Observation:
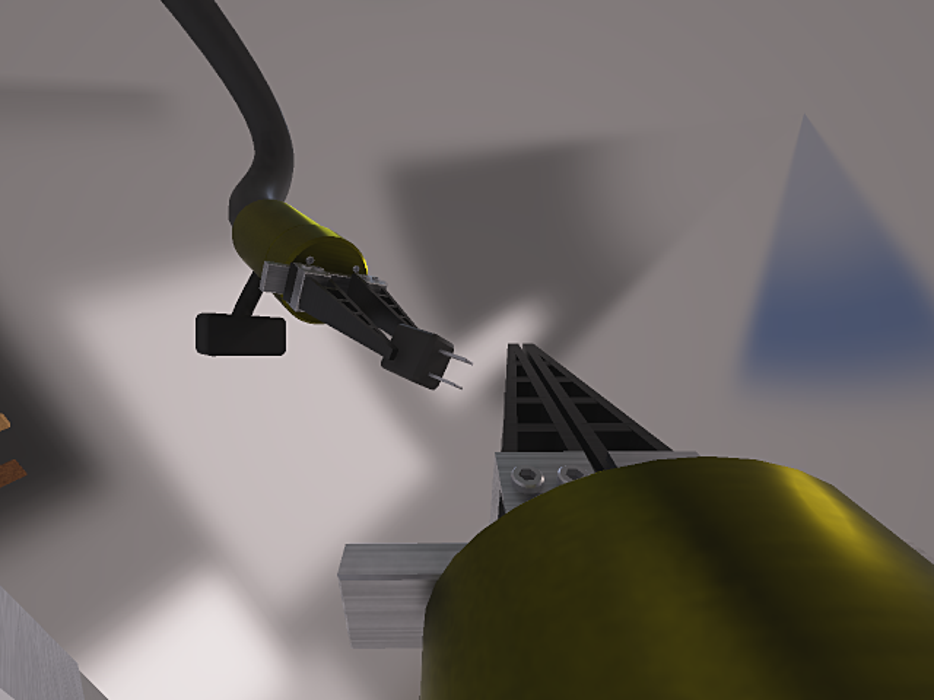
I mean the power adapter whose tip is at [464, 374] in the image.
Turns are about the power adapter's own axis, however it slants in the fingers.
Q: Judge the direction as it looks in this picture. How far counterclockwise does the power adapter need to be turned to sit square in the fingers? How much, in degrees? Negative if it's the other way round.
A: 20

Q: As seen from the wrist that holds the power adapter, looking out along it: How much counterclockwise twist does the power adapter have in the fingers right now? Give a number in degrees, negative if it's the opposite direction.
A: 20
